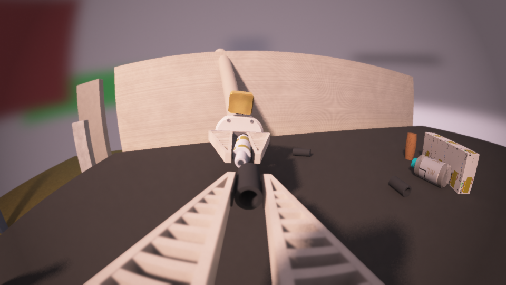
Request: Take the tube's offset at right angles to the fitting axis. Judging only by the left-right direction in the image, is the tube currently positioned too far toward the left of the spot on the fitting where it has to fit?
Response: No
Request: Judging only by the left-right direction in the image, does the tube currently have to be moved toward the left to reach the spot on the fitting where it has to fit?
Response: Yes
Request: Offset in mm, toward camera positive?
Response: -3 mm
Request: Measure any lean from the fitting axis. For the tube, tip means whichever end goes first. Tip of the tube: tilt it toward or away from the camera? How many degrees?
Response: Away, 4°
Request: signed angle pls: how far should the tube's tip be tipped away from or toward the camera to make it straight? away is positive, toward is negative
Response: +4°
